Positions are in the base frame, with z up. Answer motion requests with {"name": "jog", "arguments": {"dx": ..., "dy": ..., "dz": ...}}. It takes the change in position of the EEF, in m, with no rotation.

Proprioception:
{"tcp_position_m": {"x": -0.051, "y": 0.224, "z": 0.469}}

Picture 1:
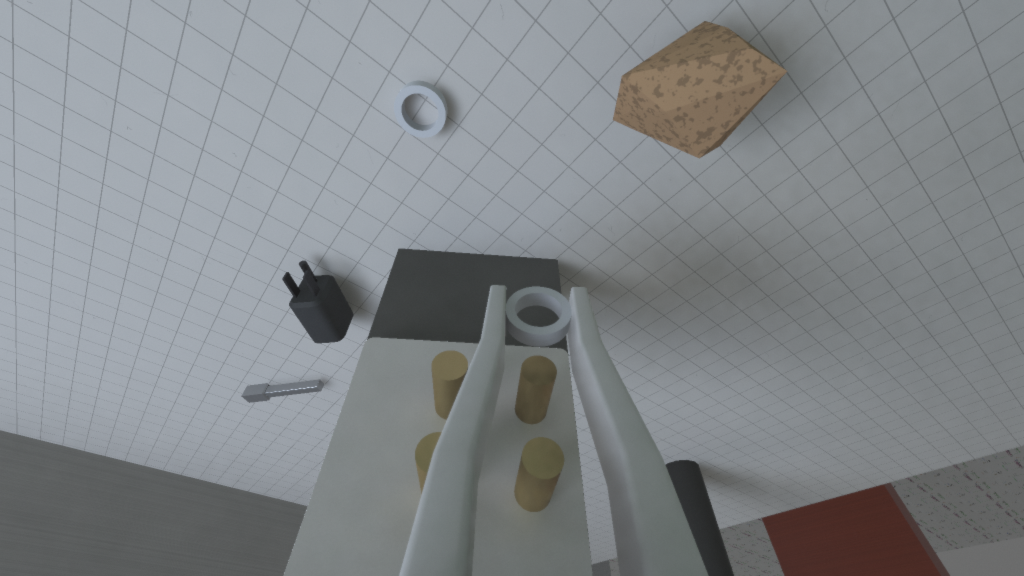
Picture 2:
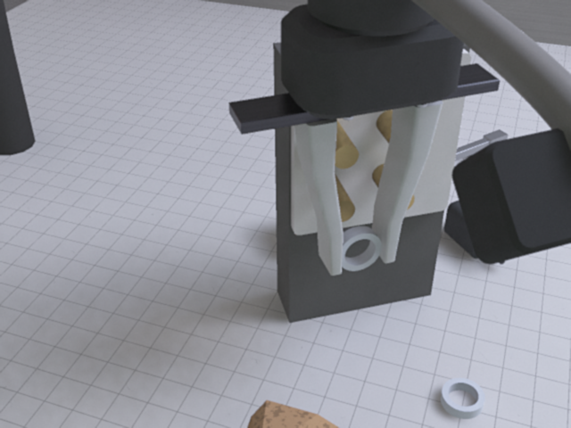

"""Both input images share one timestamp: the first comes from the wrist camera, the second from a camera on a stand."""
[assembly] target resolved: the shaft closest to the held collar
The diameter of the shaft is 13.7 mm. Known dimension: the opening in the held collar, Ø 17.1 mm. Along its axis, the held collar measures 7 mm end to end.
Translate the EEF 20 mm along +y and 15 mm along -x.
{"name": "jog", "arguments": {"dx": -0.015, "dy": 0.020, "dz": 0.000}}
